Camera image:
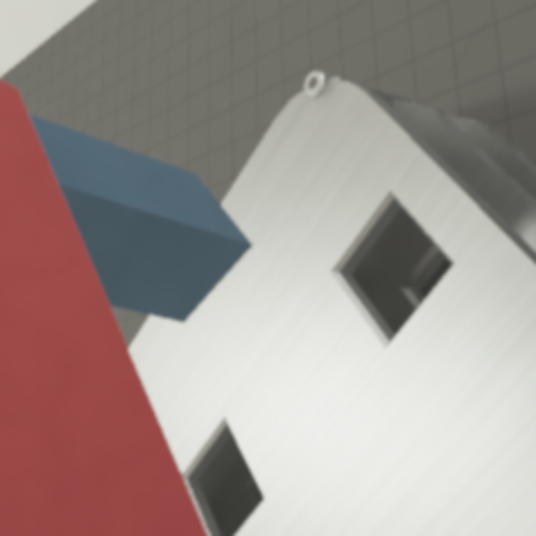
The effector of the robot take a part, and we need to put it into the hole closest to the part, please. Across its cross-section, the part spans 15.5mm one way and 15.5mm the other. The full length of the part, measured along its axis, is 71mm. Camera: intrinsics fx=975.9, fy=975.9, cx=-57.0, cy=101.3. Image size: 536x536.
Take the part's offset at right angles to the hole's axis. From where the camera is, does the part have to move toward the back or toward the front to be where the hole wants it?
back

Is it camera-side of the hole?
Yes.

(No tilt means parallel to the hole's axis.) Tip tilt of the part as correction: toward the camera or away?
As correction, the tip should be tilted 14° toward the camera.

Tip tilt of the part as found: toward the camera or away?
As found, the tip is tilted 14° away from the camera.

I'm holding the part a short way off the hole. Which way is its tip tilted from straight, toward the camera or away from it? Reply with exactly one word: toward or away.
away

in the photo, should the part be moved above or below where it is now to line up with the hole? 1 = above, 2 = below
1

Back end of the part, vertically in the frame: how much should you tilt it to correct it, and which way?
3°, down
